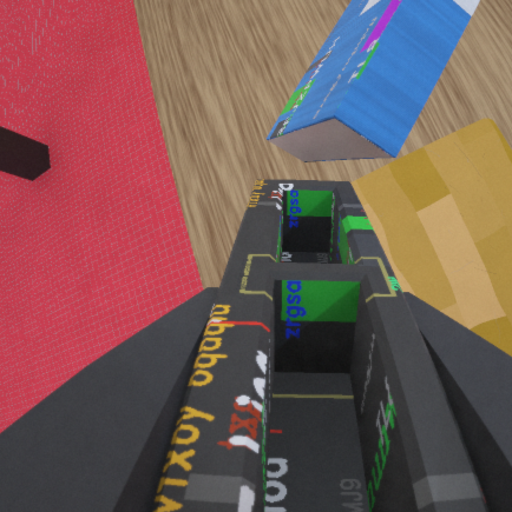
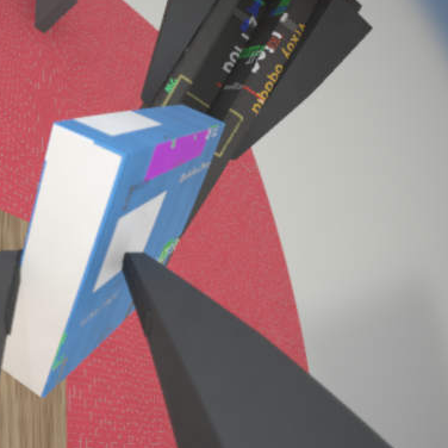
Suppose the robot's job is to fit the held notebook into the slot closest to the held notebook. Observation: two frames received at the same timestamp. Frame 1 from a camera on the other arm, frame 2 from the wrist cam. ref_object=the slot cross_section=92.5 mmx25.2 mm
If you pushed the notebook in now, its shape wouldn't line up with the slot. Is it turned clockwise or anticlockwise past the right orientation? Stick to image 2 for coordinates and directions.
It's turned anticlockwise past it.

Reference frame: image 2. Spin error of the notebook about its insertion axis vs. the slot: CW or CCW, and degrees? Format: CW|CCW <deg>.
CCW 12

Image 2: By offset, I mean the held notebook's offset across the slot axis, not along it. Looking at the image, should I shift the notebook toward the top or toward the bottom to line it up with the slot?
Shift it toward the bottom of the image.

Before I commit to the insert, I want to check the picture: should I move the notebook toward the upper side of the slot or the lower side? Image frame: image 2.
Move it toward the lower side in the picture.

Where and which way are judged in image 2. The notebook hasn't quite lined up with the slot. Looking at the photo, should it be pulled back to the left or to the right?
It should be pulled back to the left.

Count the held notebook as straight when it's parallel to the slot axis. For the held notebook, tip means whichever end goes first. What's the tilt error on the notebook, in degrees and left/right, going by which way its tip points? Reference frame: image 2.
34° right

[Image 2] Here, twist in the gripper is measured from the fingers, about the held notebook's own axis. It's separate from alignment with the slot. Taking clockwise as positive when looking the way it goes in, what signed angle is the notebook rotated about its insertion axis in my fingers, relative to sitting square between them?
15°

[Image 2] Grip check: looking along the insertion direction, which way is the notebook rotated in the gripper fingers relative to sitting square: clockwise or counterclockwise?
Clockwise

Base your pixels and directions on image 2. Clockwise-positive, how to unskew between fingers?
-15°

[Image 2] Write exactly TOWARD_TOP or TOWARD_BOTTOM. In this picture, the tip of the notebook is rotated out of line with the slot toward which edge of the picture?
TOWARD_TOP

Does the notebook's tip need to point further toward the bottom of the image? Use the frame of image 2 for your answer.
Yes
